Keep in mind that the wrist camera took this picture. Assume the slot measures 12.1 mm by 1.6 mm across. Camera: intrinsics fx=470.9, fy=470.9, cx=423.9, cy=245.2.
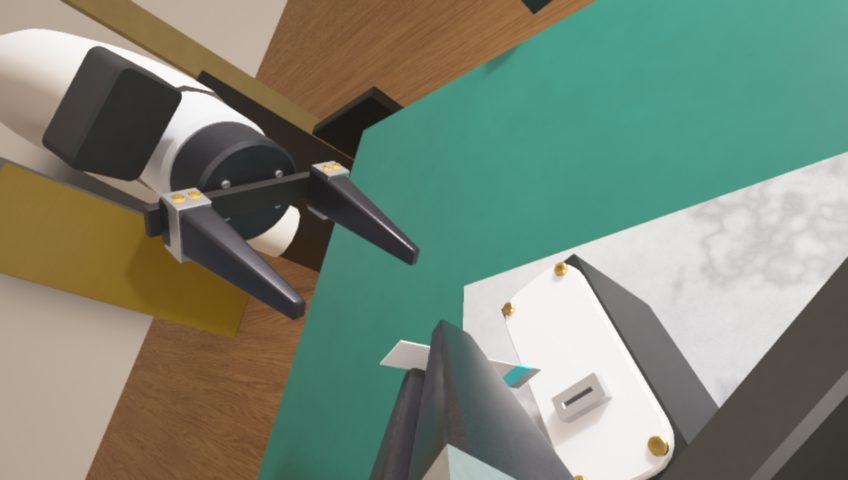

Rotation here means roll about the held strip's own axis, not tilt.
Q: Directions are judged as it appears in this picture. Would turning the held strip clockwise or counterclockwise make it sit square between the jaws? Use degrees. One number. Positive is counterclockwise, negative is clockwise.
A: 20

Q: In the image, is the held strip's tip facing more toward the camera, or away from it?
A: away
